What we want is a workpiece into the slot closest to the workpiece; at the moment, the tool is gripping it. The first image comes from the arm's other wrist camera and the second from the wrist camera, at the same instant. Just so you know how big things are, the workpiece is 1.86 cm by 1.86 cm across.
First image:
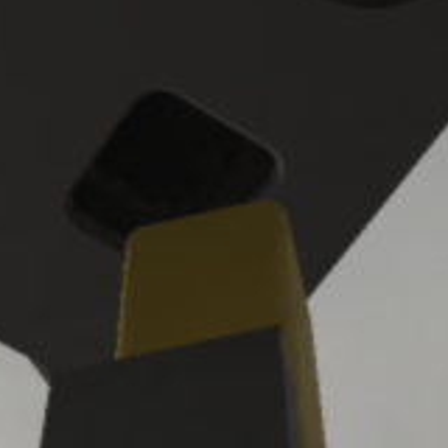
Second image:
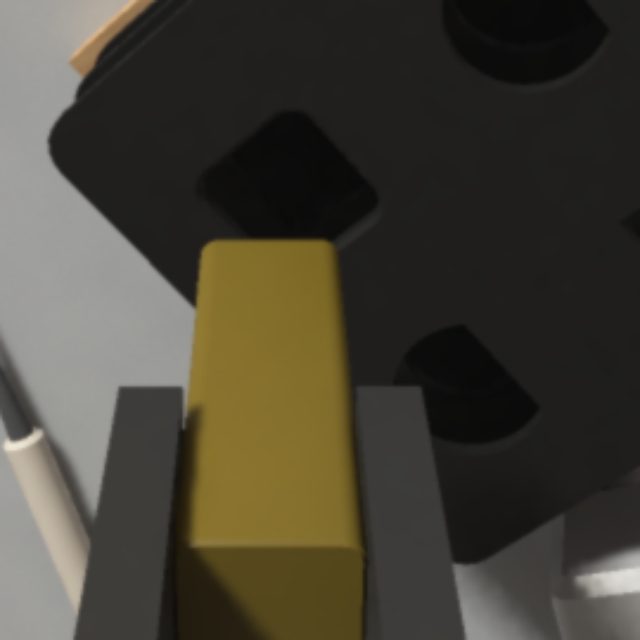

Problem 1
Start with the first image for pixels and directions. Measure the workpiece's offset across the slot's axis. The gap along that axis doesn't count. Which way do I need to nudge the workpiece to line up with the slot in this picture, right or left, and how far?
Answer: Left, 3.3 mm
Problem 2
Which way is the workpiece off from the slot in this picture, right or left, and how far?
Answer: Right, 3.3 mm
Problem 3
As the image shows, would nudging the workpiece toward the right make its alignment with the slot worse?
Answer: Yes
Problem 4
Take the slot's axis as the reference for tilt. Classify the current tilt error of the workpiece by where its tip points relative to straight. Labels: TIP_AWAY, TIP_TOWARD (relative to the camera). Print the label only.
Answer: TIP_AWAY
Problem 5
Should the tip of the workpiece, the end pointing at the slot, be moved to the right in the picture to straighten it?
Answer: No
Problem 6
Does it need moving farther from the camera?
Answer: Yes.
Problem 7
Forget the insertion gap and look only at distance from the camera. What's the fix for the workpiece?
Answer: Move it away from the camera.
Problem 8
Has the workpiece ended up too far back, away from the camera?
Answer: No
